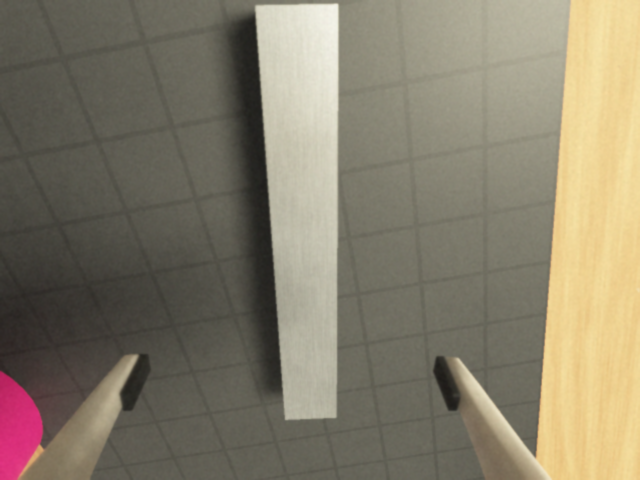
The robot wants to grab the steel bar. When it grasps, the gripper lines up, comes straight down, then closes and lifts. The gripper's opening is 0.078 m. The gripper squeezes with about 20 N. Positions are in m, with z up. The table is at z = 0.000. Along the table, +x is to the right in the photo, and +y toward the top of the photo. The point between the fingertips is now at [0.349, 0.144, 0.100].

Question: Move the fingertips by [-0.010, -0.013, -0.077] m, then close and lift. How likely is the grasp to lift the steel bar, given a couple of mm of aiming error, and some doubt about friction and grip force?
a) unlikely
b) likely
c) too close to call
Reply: c

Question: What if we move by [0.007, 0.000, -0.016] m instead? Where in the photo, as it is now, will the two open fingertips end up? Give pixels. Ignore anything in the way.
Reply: [189, 323] and [440, 326]

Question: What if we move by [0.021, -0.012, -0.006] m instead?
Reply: [235, 374] and [490, 375]

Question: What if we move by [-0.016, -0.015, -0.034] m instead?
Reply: [143, 329] and [360, 331]
